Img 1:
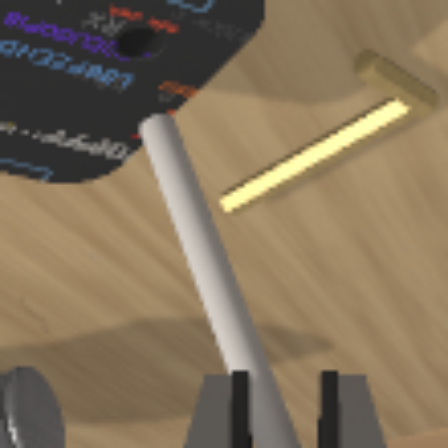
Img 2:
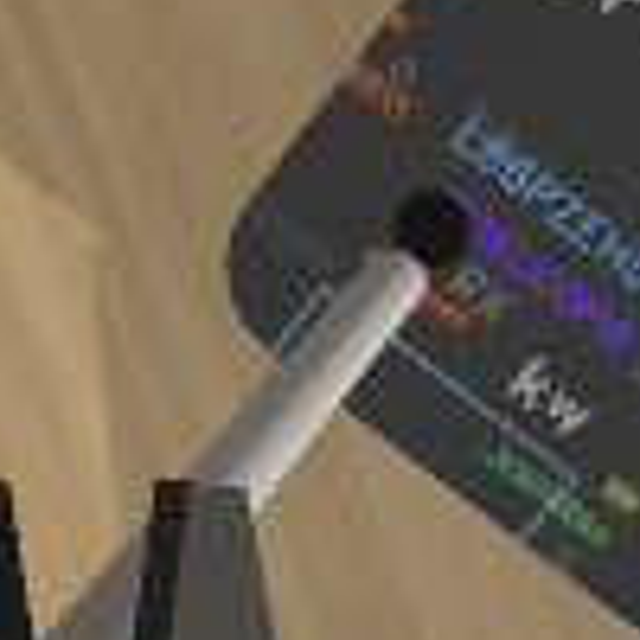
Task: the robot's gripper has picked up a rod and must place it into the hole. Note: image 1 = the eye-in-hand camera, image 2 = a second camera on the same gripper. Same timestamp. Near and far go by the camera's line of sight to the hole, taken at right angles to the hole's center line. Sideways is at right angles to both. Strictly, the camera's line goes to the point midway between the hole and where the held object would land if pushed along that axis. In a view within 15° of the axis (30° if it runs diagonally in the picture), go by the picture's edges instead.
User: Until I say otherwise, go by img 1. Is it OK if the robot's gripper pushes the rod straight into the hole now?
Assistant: No. Tilt the rod's rear end 11 degrees left and 7 degrees away from the camera, pivoting on its tip. Move the rod 1 mm left. Then slide it straight in.
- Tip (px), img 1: (157, 126)
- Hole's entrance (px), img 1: (140, 44)
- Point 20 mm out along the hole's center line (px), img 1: (156, 178)
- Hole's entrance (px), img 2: (429, 229)
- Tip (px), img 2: (395, 278)
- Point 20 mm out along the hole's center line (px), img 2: (394, 315)
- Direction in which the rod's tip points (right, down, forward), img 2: [0.33, -0.42, 0.85]
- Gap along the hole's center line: 13 mm
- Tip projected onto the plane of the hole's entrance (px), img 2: (417, 227)
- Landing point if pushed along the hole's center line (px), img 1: (147, 44)
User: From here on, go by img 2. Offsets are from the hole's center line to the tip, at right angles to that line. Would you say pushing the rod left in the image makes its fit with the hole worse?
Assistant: Yes
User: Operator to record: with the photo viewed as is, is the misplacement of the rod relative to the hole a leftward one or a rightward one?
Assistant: Leftward
